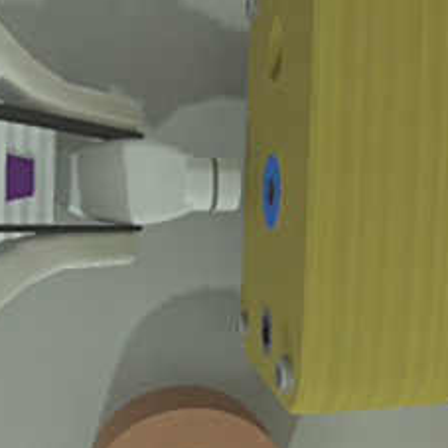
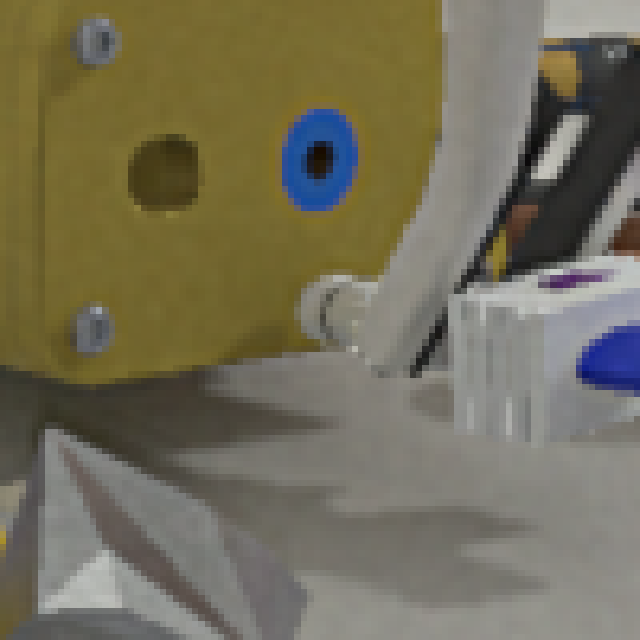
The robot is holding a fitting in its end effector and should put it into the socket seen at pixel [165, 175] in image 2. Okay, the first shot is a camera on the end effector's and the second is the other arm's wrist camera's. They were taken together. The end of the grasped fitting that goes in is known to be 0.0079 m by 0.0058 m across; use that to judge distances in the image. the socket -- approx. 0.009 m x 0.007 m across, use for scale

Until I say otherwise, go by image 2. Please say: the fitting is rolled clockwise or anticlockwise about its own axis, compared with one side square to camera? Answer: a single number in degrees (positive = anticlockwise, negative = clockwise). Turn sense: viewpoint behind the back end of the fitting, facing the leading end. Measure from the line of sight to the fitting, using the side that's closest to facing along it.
18
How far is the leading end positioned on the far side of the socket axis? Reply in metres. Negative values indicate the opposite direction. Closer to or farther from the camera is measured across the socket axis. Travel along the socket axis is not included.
0.022
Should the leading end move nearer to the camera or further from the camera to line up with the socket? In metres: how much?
0.022 m nearer
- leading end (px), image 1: (236, 184)
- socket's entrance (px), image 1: (275, 49)
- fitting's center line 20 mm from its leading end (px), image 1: (105, 181)
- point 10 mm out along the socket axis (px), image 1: (202, 44)
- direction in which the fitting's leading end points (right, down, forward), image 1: [0.96, 0.01, 0.28]
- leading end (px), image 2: (327, 307)
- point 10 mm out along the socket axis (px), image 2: (238, 189)
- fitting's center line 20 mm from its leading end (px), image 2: (476, 331)
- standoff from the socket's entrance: 0.002 m
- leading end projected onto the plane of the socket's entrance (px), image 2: (312, 304)
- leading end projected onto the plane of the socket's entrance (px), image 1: (249, 184)
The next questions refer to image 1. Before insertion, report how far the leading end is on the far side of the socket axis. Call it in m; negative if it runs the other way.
0.013
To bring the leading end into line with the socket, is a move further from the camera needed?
no
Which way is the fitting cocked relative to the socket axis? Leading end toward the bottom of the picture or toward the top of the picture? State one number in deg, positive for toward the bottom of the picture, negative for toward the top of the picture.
0
